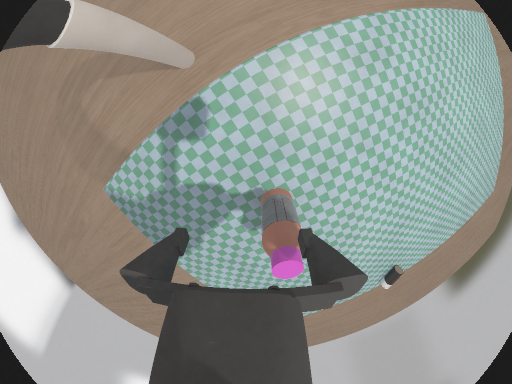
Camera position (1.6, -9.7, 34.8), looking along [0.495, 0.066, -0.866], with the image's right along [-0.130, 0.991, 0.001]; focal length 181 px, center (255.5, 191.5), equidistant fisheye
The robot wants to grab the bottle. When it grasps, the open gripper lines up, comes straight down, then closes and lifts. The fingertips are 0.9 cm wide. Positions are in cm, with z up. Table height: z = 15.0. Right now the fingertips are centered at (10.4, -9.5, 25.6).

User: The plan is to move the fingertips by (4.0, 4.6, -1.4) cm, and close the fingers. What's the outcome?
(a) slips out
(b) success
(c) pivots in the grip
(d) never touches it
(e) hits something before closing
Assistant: b
